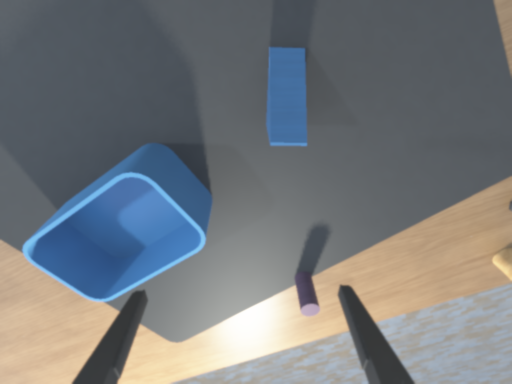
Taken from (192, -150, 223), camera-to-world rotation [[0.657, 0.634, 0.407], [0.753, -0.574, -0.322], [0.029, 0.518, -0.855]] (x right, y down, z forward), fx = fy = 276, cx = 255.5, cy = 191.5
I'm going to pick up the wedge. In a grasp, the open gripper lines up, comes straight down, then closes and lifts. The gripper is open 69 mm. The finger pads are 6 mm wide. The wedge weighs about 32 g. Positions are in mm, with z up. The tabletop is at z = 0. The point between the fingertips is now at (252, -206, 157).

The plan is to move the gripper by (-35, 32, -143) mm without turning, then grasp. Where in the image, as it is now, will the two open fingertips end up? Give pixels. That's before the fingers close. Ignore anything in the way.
(196, 82) and (293, 81)

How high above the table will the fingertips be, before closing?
14 mm

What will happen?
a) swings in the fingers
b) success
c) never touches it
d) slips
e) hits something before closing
e
